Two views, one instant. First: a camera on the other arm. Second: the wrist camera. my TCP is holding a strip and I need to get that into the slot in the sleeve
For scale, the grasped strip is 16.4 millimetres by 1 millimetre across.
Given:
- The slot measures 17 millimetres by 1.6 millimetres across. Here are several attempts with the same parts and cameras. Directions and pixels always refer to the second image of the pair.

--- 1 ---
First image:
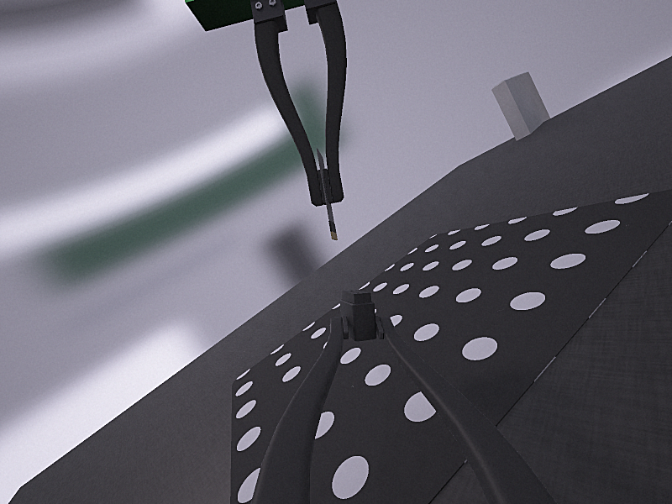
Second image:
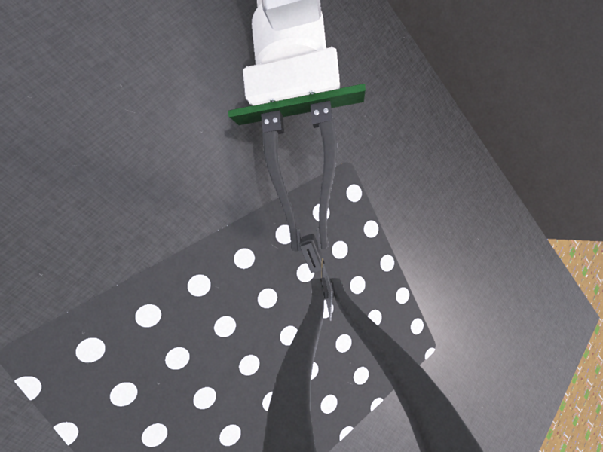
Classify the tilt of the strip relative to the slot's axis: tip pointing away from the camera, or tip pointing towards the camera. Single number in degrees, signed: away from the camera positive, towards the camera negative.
3.2
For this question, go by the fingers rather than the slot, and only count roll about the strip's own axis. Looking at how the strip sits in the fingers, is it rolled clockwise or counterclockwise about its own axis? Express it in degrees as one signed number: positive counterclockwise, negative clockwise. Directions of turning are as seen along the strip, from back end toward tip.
-2.8
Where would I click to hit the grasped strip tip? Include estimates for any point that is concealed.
(322, 269)
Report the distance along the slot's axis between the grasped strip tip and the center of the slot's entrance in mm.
30.0 mm

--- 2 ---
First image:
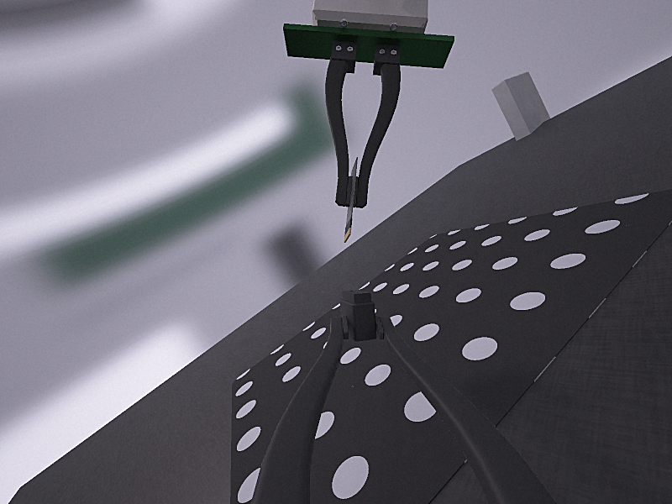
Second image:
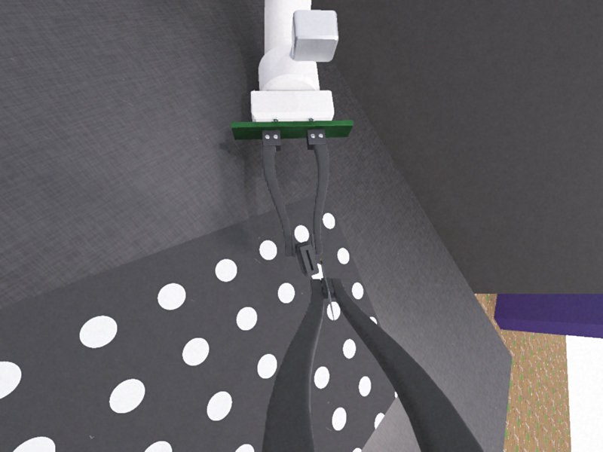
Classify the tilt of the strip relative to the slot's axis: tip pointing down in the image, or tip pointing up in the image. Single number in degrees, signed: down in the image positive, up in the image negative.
-13.0
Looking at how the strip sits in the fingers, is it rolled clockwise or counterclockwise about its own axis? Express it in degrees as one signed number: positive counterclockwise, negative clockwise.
8.3
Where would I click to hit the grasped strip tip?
(322, 269)
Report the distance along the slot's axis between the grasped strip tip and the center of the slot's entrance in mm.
30.7 mm

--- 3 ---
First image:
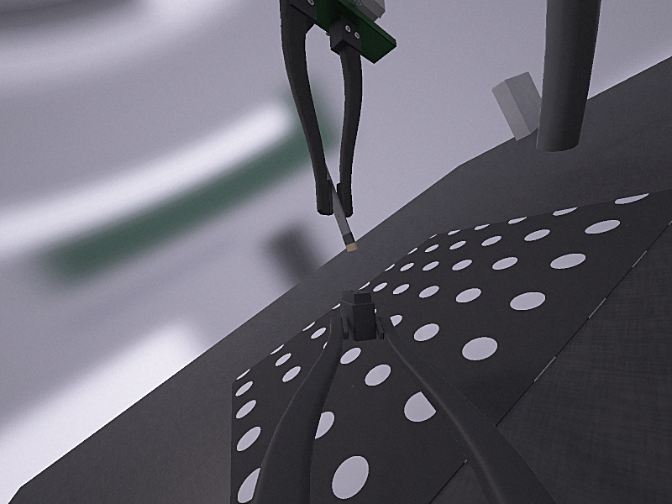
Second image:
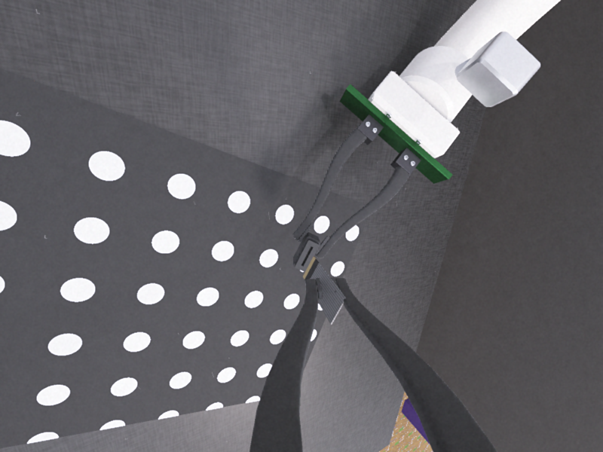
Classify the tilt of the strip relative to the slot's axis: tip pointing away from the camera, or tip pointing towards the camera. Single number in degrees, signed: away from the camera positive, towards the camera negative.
-10.4
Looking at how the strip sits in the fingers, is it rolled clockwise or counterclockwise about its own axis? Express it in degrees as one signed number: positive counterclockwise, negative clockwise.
-29.2
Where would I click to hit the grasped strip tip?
(308, 266)
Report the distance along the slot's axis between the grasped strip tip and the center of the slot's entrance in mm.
23.4 mm

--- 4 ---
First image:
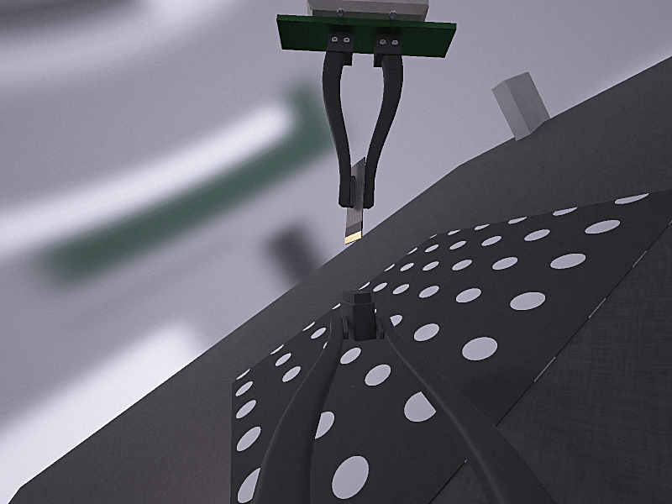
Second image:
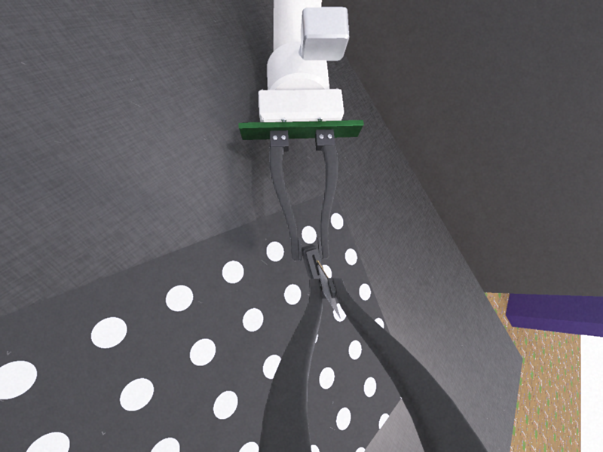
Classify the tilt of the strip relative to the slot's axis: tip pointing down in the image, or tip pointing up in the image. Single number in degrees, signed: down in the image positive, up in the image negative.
-11.0
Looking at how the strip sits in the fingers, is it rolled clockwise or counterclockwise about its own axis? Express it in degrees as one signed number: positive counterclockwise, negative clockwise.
29.6
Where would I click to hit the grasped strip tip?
(322, 269)
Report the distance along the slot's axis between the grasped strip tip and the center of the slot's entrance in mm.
28.5 mm
